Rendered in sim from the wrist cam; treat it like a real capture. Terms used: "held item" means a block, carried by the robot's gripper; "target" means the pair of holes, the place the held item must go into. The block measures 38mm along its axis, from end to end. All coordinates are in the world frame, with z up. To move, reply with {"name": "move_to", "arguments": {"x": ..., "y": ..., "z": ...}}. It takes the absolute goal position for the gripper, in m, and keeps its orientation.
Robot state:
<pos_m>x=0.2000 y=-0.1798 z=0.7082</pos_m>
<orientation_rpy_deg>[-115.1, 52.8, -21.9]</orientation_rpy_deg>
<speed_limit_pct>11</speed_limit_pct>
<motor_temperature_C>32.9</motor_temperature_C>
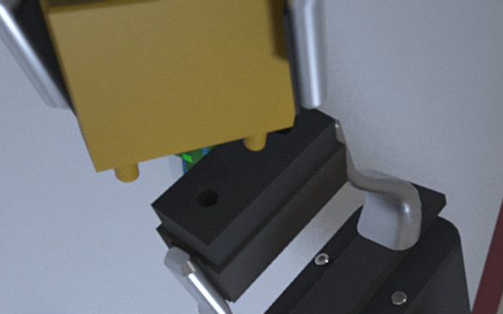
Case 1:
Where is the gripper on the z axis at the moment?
0.7082
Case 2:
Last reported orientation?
[-115.1, 52.8, -21.9]
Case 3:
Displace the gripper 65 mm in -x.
{"name": "move_to", "arguments": {"x": 0.1350, "y": -0.1798, "z": 0.7082}}
